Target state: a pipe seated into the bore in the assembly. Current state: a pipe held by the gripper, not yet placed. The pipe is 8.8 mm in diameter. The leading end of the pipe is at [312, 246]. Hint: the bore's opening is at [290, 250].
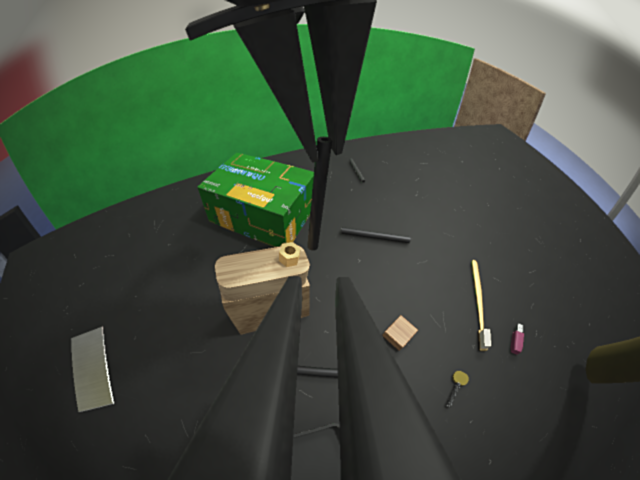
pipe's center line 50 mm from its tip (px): [318, 198]
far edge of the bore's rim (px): [290, 245]
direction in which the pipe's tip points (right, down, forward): [-0.10, 0.68, 0.73]
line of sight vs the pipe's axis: 40°
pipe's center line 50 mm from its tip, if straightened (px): [322, 198]
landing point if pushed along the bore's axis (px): [312, 246]
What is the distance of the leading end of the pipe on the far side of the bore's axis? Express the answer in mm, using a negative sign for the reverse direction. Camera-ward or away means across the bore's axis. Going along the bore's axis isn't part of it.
7
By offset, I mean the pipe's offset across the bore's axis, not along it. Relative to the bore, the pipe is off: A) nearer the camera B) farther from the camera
B
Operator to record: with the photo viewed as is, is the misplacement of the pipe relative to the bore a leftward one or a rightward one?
Rightward
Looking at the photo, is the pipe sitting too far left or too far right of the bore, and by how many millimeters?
Too far right, 17 mm
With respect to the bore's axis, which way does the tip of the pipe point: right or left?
right
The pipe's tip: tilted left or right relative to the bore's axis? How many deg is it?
right, 4°
